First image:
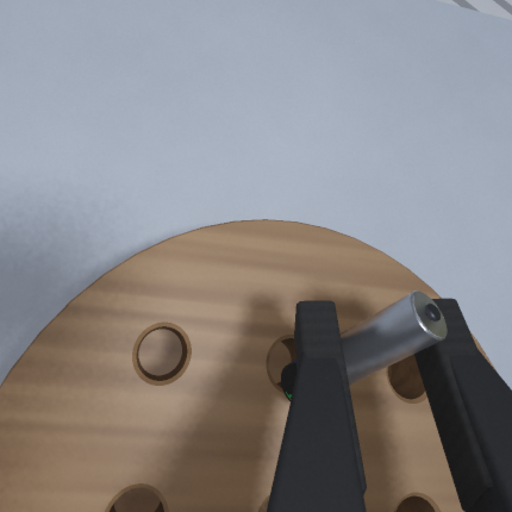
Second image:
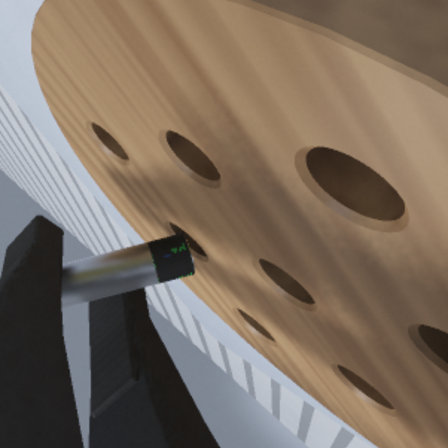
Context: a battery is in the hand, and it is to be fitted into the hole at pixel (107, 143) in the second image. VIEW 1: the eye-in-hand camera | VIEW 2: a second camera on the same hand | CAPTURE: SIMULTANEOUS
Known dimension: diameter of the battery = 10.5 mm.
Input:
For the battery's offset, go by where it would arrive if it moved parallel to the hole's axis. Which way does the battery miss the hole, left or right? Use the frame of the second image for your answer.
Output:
right

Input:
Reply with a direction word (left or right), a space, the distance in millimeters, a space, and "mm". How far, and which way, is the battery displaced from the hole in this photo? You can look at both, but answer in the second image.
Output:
right 33 mm

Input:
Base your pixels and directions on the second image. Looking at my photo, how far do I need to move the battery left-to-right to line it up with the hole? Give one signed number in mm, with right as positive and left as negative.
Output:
-33 mm

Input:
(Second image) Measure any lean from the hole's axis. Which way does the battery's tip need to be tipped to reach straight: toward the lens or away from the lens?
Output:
Away from the lens, by 11°.

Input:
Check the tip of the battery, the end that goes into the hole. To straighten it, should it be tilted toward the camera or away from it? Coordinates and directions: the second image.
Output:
Away from it

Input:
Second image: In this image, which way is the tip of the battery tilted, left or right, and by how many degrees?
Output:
Right, 31 degrees

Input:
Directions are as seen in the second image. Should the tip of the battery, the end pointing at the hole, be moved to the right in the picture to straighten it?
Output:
No

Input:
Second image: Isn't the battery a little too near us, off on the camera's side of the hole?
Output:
No
